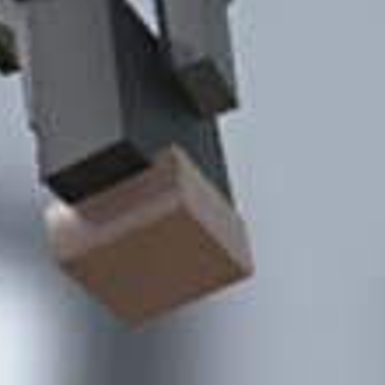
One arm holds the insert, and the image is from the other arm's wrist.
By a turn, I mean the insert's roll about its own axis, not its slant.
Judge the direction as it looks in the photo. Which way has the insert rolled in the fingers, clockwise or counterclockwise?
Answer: counterclockwise
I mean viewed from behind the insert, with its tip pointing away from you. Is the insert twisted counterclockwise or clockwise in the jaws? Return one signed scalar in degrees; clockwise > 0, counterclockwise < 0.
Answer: 6.8
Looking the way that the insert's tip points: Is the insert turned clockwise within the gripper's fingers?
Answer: yes
